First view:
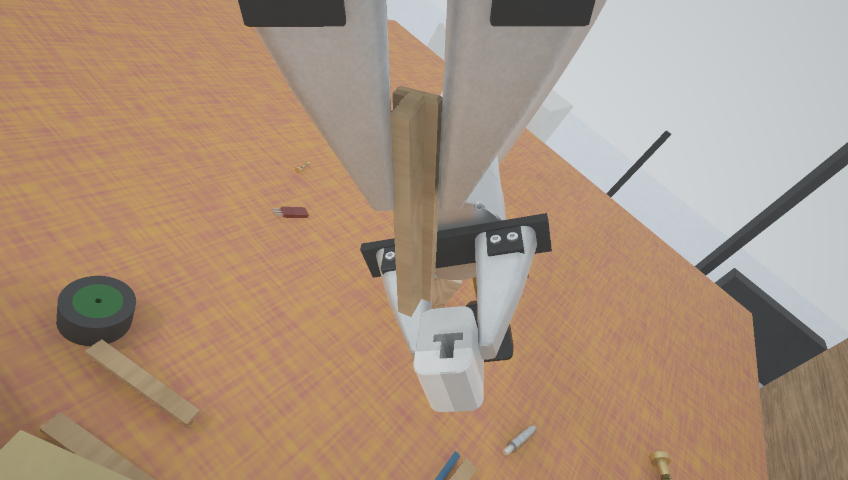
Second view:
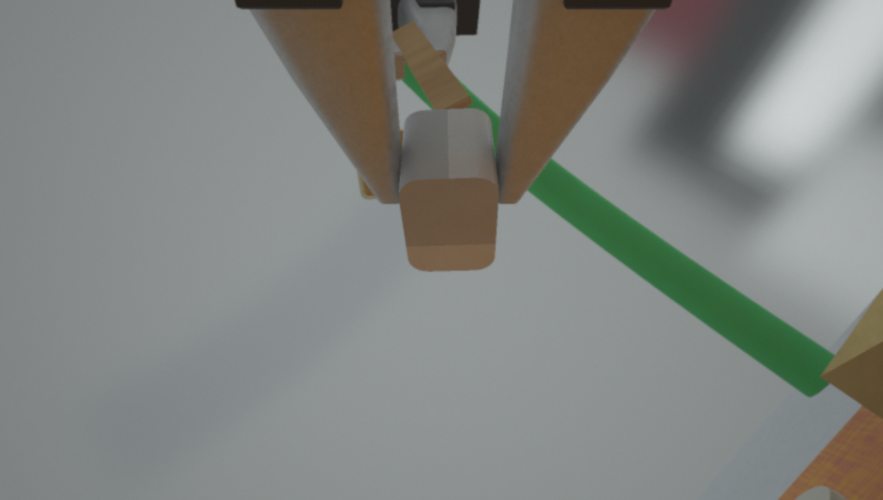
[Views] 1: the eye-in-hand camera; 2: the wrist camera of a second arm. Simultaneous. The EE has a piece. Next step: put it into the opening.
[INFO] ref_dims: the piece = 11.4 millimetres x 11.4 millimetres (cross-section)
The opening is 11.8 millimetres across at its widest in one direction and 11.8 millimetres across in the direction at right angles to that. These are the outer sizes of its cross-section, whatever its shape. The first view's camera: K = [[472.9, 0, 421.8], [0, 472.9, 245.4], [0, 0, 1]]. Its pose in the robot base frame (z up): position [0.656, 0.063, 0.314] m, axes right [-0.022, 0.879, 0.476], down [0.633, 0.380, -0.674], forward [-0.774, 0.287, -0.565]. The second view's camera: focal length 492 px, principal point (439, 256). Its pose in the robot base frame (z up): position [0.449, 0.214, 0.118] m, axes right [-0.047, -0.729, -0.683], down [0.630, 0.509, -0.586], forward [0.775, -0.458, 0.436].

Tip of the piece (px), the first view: (412, 303)
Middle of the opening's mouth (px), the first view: (447, 345)
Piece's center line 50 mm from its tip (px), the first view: (411, 193)
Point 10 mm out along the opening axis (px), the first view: (441, 328)
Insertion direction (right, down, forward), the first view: [0.25, 0.75, 0.61]
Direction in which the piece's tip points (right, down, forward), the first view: [-0.01, 0.67, 0.74]
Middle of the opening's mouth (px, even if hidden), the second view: (443, 170)
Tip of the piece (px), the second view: (460, 119)
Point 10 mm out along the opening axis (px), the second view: (443, 147)
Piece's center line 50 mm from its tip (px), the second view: (422, 61)
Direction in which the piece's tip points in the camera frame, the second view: [0.27, 0.65, -0.71]
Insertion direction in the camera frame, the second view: [0.00, 0.78, -0.63]
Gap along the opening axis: 29 mm
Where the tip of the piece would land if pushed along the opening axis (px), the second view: (463, 181)
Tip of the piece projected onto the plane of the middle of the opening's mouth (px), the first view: (432, 355)

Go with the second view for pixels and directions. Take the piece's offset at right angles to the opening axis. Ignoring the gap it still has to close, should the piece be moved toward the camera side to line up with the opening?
Yes

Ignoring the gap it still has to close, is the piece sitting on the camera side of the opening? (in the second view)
No

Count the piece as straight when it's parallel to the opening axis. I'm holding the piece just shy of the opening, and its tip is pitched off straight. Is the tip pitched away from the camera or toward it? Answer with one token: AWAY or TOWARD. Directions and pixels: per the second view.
TOWARD

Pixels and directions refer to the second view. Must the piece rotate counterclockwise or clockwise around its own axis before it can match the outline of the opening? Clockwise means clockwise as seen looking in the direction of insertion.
Counterclockwise

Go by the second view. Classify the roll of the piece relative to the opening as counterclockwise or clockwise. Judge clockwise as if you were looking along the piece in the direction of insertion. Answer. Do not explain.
Clockwise

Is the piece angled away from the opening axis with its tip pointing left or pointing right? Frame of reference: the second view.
Right

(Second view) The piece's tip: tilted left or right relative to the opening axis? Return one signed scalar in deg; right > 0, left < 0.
+16

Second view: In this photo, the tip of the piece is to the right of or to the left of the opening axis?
Right

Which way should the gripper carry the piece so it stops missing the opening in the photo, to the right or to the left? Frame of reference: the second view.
It should carry it to the left.

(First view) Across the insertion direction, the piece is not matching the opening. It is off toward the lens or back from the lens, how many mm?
Toward the lens, 2 mm.

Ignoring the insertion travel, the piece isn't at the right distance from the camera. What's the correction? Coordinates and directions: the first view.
Move it farther from the camera.

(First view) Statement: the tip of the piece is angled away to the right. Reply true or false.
false

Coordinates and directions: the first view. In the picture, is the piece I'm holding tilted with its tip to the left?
Yes
